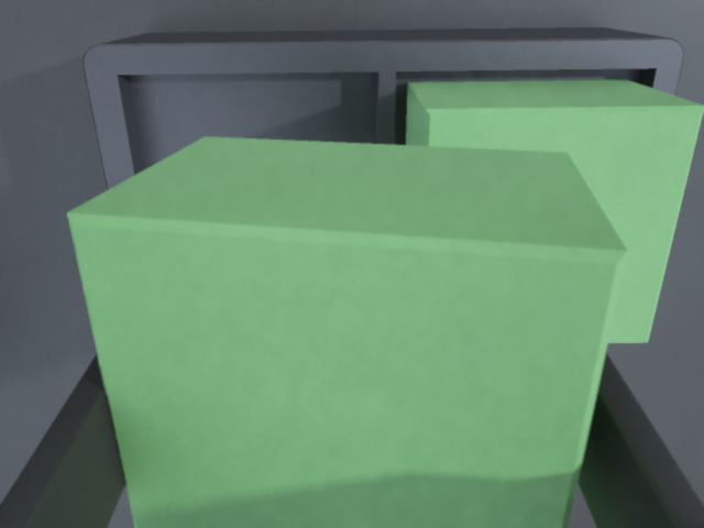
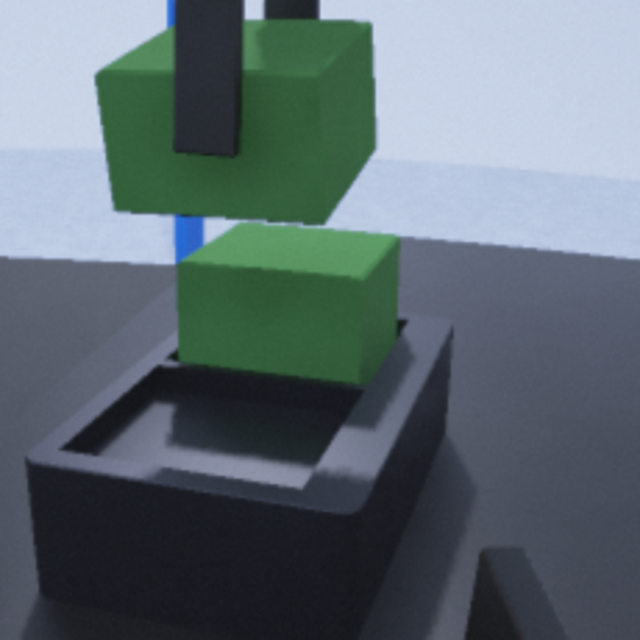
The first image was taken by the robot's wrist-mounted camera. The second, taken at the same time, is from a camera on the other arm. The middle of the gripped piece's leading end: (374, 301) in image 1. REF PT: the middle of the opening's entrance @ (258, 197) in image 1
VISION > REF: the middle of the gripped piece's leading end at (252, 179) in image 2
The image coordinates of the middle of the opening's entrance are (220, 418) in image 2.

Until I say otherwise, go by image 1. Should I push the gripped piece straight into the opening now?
Not yet. Tilt the gripped piece's rear end 11° right, pivoting on its leading end. Shift the gripped piece 22.3 mm left and 4.7 mm farther from the camera. Then slide it straight in.
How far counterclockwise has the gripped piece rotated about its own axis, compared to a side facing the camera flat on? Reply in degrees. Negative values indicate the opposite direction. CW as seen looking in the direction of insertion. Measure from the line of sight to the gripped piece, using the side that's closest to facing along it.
14
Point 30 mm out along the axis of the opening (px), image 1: (234, 256)
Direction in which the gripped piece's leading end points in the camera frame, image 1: [0.18, -0.41, 0.89]
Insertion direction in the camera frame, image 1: [-0.01, -0.43, 0.90]
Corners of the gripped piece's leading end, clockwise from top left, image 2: (118, 212), (195, 143), (373, 152), (323, 226)
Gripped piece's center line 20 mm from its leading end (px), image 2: (244, 91)
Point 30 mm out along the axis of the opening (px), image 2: (218, 282)
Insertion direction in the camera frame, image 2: [0.03, 0.90, 0.44]
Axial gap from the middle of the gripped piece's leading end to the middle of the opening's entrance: 46.9 mm
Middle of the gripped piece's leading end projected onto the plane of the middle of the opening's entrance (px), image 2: (253, 380)
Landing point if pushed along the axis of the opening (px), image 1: (365, 195)
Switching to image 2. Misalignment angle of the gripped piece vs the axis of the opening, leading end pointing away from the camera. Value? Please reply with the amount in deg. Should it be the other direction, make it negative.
10
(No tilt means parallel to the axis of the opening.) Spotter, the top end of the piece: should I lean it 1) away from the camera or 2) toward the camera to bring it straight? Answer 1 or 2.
1
